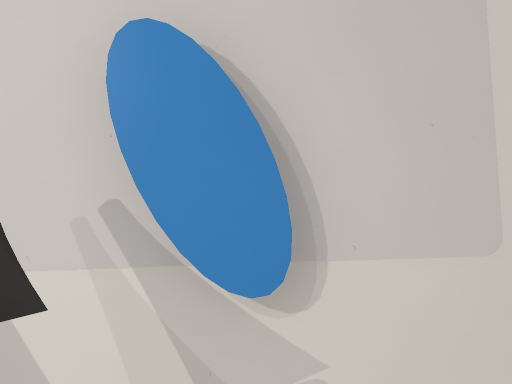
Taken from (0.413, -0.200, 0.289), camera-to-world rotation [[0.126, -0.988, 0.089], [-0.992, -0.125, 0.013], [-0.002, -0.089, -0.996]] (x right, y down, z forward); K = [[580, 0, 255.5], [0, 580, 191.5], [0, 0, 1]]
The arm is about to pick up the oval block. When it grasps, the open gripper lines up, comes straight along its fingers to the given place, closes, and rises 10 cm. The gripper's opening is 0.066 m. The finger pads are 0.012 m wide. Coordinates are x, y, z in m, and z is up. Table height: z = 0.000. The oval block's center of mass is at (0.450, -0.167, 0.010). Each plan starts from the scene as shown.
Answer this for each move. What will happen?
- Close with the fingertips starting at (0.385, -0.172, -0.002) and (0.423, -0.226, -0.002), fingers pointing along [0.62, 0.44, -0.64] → A finger hits the table on the way in.
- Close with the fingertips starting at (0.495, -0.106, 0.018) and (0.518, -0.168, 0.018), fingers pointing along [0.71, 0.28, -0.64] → It slips out of the fingers as they lift.
